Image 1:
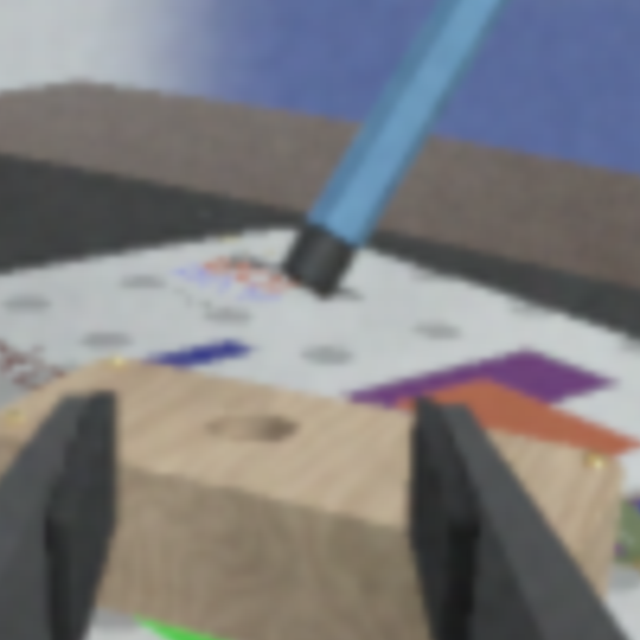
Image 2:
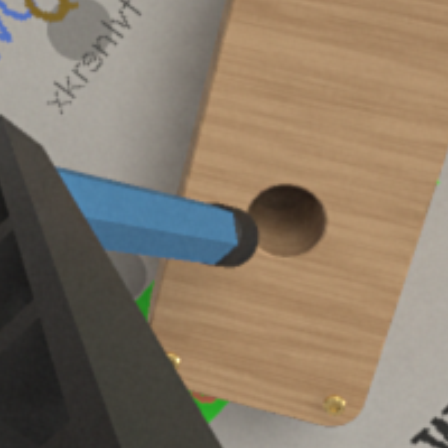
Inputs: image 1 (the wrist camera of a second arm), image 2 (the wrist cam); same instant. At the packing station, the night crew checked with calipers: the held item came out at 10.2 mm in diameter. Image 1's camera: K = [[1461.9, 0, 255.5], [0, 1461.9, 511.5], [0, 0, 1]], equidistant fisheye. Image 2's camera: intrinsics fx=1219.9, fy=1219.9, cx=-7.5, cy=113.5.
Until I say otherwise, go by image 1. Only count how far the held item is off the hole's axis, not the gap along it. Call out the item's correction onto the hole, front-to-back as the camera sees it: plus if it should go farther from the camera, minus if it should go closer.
-9 mm
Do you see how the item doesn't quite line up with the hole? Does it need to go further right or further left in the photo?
It needs to go further left.
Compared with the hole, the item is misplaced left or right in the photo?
Right
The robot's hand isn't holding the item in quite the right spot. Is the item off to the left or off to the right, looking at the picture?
It's off to the right.
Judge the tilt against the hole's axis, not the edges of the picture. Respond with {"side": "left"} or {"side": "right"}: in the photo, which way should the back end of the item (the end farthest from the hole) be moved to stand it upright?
{"side": "left"}
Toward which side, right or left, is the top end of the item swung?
right
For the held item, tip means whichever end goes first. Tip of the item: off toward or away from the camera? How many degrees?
Toward, 19°
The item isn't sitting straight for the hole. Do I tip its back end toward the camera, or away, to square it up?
Toward
